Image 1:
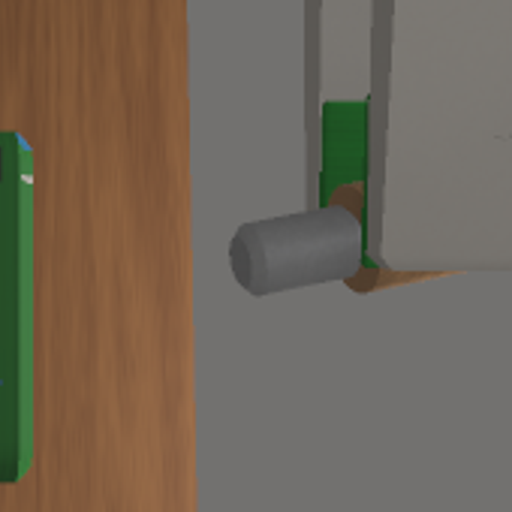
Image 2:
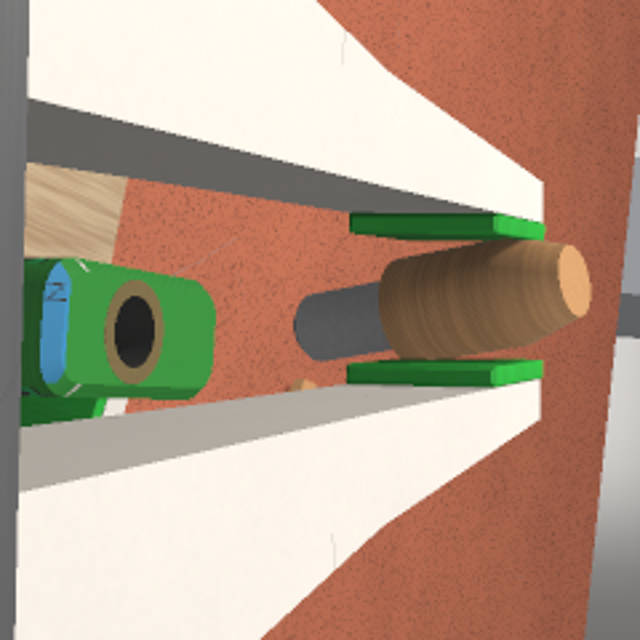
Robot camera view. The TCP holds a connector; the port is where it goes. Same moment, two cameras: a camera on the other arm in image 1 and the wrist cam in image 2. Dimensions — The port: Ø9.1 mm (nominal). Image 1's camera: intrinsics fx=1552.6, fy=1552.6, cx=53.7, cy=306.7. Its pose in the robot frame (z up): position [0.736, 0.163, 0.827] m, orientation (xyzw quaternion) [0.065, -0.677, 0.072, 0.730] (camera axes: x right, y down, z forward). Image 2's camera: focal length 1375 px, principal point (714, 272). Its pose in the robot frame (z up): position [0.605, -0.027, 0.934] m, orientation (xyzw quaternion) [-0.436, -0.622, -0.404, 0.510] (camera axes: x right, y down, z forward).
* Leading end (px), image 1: (240, 262)
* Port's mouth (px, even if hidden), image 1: (26, 283)
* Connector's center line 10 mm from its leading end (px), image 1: (321, 245)
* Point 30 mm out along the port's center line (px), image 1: (294, 283)
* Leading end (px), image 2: (308, 329)
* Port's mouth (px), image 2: (134, 331)
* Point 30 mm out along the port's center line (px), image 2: (363, 335)
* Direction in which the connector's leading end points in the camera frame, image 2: [-0.93, 0.17, 0.31]
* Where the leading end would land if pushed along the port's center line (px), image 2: (124, 326)
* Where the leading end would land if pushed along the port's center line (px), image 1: (25, 261)

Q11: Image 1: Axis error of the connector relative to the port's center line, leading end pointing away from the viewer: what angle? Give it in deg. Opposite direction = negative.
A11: -9

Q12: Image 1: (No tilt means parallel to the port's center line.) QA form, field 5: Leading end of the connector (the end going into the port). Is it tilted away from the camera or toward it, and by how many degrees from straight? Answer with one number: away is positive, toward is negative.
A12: -9°

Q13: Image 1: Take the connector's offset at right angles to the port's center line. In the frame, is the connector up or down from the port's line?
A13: It's up from the line in the frame.

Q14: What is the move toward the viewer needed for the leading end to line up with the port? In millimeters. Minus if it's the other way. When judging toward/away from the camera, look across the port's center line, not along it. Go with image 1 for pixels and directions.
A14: 0.6
